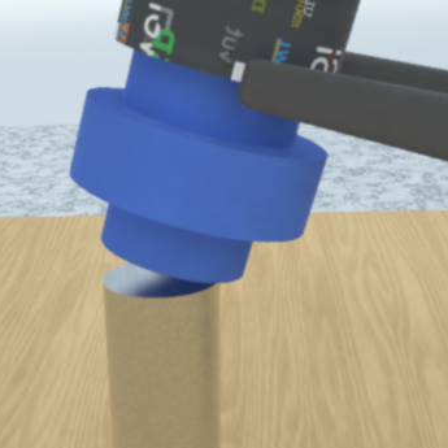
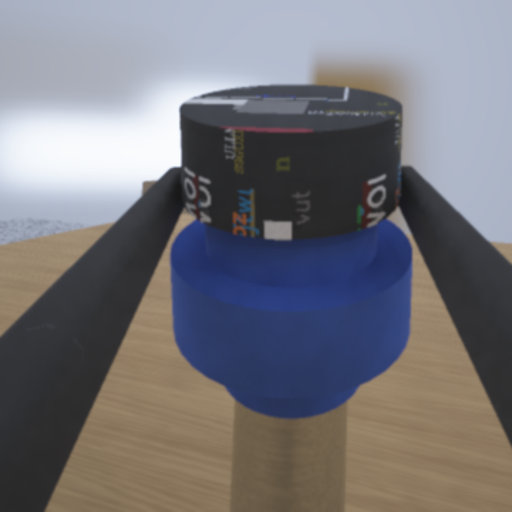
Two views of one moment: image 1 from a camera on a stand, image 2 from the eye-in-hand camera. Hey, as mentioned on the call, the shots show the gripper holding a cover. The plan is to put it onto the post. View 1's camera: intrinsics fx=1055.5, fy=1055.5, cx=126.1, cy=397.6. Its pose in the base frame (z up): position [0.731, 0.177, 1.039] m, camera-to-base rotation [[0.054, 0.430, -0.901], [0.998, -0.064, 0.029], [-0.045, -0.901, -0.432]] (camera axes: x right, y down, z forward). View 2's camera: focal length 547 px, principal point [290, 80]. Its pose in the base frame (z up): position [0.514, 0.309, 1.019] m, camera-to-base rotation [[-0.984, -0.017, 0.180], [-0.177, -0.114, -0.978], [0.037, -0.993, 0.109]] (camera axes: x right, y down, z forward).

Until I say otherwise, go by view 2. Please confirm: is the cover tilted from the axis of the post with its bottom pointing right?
Yes
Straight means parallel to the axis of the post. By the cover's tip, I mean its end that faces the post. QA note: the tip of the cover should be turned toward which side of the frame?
Left
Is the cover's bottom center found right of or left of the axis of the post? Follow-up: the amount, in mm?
0.0 mm
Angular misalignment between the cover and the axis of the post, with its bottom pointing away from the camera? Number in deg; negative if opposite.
16
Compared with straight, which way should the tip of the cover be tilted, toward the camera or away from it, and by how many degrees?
Toward the camera, 16°
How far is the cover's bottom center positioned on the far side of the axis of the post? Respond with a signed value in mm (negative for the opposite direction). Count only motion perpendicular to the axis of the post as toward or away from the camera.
-2.3
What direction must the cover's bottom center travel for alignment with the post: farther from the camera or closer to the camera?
Farther
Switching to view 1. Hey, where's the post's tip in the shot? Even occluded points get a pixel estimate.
[161, 277]
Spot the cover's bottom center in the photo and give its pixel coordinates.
[172, 255]
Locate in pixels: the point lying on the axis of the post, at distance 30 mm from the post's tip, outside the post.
[156, 123]
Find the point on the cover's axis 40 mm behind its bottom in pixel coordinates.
[227, 48]
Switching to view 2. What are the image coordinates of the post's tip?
[291, 381]
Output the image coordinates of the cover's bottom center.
[291, 364]
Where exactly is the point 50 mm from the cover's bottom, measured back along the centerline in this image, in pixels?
[290, 125]
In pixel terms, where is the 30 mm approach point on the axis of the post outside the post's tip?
[296, 232]
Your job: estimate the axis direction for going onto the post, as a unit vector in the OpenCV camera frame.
[-0.04, 0.99, -0.11]
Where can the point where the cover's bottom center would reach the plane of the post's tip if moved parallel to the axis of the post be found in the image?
[291, 386]
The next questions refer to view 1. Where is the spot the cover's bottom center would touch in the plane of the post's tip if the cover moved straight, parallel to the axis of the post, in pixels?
[172, 276]
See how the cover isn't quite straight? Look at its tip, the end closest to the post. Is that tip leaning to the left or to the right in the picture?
Left
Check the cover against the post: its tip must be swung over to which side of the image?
Right
